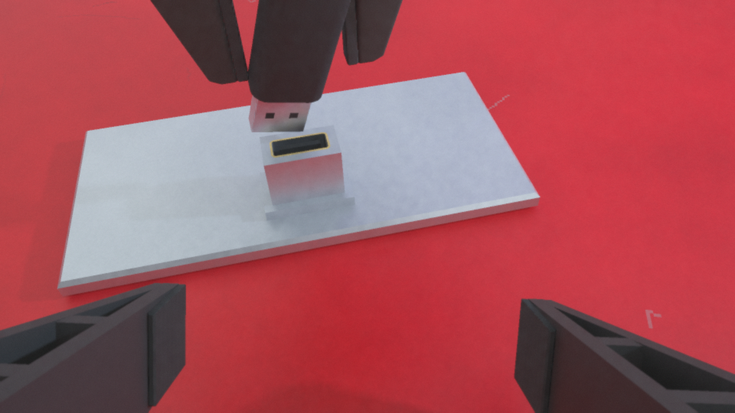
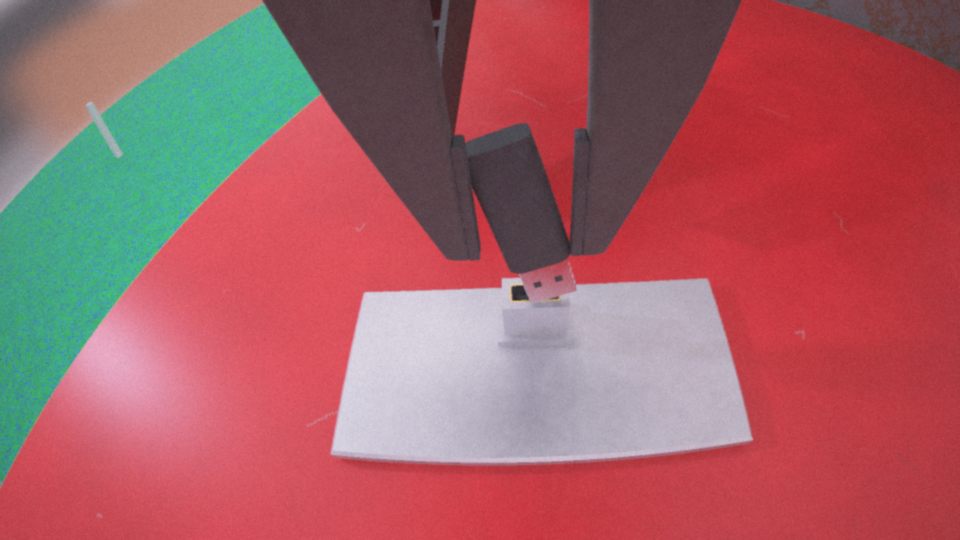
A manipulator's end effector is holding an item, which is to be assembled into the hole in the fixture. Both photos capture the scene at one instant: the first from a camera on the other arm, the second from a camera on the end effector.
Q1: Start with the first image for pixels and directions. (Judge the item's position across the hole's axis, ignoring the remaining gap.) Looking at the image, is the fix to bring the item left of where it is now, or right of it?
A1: The fix is to bring it right.
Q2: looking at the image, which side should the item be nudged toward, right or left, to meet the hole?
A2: right
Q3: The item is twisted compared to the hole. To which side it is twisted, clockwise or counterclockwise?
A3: Counterclockwise
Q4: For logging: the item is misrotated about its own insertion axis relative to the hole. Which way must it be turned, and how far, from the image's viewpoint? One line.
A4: clockwise 4 degrees
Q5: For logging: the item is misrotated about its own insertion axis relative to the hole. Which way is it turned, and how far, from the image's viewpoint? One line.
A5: counterclockwise 4 degrees
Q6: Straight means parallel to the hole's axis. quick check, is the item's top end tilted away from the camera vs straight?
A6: no
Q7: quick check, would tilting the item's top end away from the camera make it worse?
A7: no
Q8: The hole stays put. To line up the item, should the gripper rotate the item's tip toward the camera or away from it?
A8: Rotate the tip 11° toward the camera.
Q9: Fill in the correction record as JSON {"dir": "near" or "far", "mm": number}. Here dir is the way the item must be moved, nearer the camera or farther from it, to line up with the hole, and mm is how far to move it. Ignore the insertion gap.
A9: {"dir": "near", "mm": 3.2}
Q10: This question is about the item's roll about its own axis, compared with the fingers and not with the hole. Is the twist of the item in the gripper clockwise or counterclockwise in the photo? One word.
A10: counterclockwise
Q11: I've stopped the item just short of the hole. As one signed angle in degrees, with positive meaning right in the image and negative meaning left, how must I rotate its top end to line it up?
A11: -16°
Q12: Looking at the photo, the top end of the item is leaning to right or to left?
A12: right
